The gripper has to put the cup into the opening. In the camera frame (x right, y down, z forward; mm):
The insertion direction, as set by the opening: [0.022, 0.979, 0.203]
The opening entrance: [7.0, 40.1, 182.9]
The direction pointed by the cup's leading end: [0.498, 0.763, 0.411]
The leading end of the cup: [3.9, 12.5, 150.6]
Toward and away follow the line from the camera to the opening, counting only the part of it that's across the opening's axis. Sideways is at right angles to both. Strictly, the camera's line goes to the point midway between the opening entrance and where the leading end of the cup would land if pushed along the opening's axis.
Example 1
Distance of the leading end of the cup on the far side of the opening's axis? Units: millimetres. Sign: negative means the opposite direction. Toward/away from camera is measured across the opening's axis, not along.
-26.1
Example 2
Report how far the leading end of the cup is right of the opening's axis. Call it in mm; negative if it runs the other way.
-1.7
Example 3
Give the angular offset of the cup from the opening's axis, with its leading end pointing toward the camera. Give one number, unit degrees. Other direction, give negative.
-17
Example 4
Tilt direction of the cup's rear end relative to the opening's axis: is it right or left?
left
